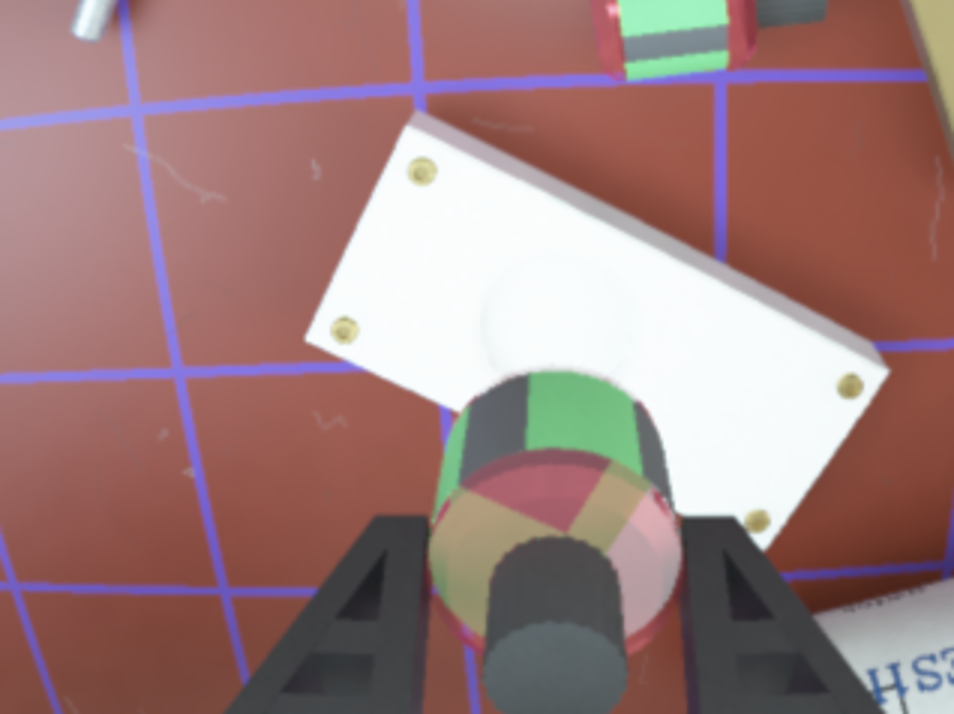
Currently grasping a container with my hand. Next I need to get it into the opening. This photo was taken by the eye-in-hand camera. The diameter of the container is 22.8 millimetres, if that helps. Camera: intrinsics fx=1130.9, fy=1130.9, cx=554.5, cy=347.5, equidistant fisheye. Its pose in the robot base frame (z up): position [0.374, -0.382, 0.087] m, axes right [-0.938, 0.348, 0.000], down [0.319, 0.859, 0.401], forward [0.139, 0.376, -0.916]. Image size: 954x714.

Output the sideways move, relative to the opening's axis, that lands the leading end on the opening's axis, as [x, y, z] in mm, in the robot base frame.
[5.7, 16.1, 0.0]

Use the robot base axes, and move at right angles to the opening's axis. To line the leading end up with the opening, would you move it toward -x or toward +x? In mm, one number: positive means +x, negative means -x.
6

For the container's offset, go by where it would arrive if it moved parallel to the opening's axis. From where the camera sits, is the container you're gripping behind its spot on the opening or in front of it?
In front

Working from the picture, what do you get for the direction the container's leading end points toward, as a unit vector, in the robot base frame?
[0.00, 0.00, -1.00]

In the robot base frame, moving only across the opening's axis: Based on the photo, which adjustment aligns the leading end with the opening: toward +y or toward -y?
+y
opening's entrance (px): x=556, y=333
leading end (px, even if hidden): x=554, y=454
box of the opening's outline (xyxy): [479, 260, 633, 403]
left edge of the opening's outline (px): x=479, y=333
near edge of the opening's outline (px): x=556, y=260
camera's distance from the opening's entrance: 19.2 cm
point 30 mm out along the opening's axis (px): x=557, y=413
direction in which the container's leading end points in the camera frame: [0.00, -0.40, 0.92]
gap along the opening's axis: 73 mm
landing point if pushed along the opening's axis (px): x=554, y=238
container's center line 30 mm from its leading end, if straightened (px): x=554, y=630
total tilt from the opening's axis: 0 deg
